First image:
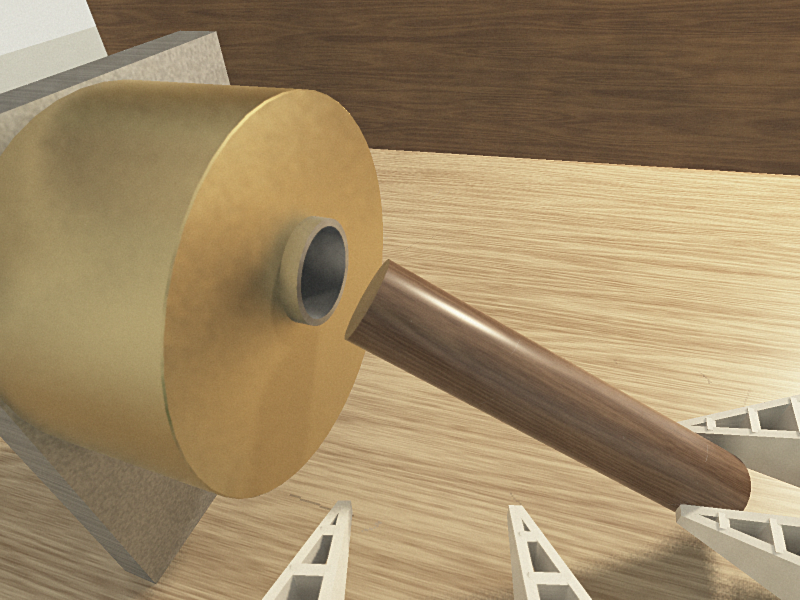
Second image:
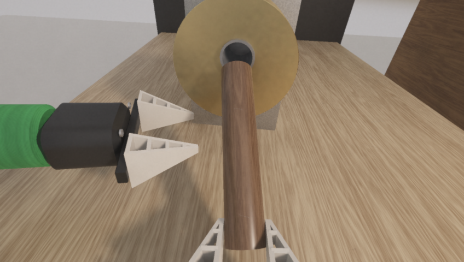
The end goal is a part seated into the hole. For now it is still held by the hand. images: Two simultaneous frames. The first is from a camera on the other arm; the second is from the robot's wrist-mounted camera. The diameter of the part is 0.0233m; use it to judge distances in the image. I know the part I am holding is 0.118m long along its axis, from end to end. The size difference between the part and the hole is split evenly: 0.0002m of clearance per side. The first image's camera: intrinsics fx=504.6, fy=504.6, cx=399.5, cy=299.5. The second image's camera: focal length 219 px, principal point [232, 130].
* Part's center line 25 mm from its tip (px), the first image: [449, 344]
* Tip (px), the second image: [236, 71]
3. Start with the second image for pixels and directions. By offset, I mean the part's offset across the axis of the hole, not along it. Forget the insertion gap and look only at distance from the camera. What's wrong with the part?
Too far from the camera.
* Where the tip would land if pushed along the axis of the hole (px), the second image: [237, 66]
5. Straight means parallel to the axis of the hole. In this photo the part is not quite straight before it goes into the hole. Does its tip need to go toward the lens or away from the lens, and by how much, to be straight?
Away from the lens, 31°
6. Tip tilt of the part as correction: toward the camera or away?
As correction, the tip should be tilted 31° away from the camera.
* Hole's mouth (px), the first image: [325, 272]
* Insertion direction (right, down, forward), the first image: [-0.94, -0.18, 0.30]
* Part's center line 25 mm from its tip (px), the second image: [237, 100]
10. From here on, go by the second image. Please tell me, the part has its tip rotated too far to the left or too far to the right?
Too far to the left.
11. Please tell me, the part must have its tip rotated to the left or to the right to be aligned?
To the right.
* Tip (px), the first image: [366, 299]
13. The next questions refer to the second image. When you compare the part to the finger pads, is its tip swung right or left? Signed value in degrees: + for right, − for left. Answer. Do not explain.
-4
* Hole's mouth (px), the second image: [237, 58]
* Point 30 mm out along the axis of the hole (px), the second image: [234, 72]
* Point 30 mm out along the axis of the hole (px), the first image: [439, 293]
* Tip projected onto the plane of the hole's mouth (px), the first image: [329, 292]
